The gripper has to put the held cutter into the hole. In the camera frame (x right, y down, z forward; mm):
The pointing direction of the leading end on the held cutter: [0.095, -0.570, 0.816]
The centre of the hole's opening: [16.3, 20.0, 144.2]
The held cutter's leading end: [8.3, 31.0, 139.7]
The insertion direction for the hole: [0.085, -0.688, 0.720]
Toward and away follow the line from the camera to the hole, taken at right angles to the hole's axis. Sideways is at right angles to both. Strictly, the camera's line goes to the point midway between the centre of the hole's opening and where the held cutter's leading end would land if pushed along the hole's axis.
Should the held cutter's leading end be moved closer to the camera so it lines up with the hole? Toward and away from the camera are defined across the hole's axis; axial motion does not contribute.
Yes

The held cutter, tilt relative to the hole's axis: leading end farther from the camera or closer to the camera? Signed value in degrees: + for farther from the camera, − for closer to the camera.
9

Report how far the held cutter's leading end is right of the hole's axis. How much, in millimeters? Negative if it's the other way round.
-7
